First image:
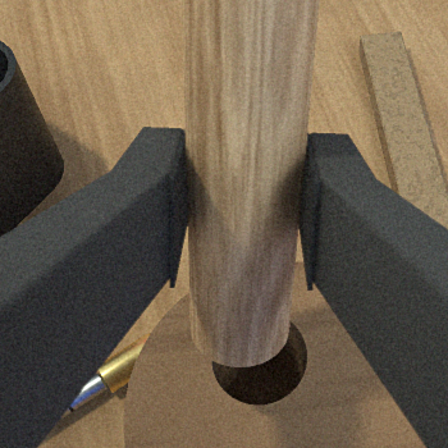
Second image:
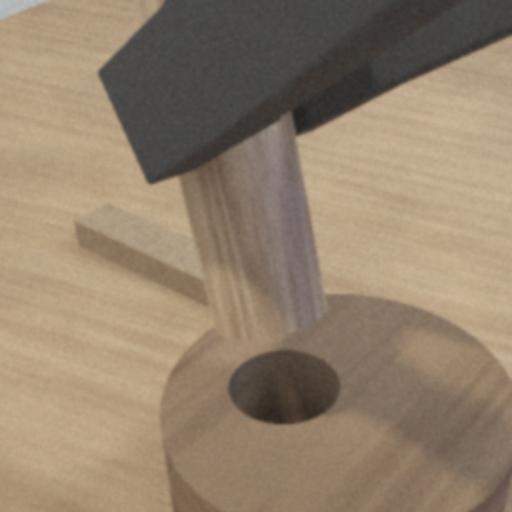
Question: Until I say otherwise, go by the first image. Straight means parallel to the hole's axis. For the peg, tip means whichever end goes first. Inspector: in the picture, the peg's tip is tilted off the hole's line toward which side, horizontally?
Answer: Left
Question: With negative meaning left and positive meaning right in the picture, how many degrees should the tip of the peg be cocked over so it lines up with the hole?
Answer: 7°
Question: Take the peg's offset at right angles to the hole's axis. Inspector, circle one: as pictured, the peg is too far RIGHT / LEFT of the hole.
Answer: Left
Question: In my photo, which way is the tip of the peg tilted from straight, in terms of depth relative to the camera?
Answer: Toward the camera
